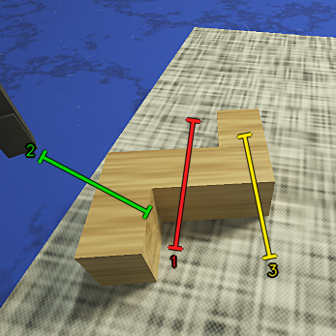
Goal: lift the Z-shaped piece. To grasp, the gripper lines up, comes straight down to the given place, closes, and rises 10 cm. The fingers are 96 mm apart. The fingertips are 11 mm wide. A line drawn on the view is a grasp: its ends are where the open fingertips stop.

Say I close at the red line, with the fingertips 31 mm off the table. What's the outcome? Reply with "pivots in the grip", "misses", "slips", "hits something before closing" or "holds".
holds
